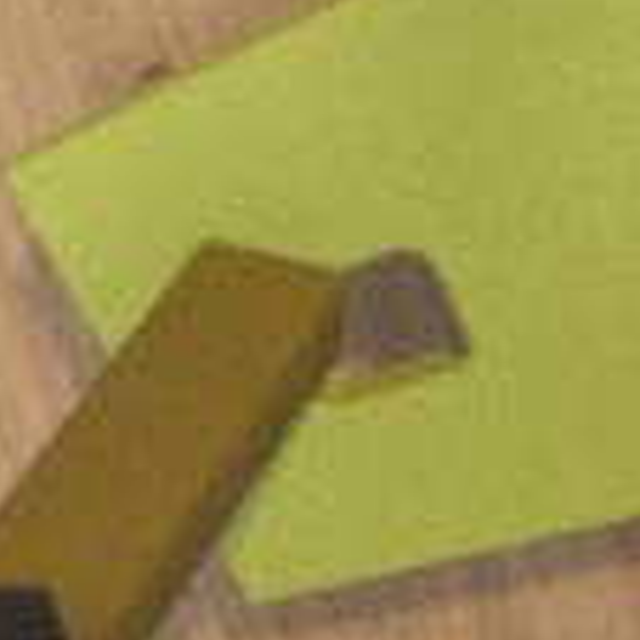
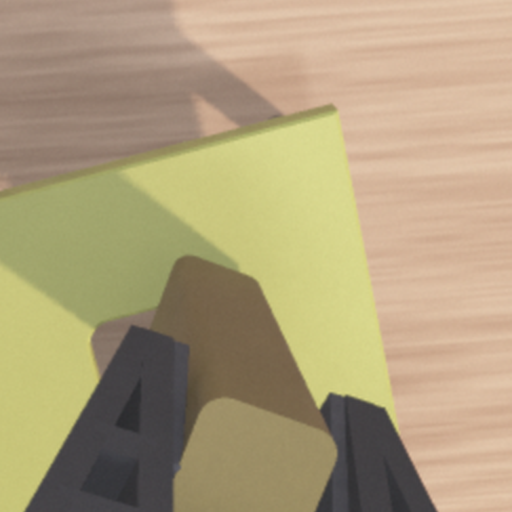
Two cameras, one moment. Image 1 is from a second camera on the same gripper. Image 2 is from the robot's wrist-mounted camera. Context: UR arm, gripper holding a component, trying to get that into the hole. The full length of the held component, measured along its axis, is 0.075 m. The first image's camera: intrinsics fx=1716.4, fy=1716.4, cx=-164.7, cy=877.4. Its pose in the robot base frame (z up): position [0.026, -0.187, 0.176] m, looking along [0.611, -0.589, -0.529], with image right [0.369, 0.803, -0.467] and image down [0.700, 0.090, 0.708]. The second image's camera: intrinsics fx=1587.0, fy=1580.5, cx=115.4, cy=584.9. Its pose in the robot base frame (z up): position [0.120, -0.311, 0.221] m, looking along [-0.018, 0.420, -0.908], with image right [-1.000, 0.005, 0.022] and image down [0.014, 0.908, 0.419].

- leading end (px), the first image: (266, 305)
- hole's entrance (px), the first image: (364, 335)
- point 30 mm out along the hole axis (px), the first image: (262, 517)
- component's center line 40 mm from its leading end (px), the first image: (81, 563)
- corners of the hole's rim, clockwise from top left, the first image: (254, 304), (421, 242), (479, 366), (313, 417)
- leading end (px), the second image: (200, 325)
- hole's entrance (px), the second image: (153, 380)
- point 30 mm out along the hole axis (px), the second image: (165, 461)
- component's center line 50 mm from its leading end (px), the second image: (223, 425)
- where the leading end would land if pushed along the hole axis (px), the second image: (198, 319)
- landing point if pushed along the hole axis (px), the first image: (275, 291)
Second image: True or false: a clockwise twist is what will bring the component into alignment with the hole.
False
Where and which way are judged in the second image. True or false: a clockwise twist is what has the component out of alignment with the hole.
True
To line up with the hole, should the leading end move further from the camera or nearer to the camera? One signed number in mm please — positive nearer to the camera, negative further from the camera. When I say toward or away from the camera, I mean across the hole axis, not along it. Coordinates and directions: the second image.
-6.6
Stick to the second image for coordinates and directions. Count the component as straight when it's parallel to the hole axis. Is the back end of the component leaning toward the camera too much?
Yes
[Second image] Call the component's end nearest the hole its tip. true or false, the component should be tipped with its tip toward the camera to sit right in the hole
true
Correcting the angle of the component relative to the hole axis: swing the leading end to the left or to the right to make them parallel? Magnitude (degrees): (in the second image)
left, 1°
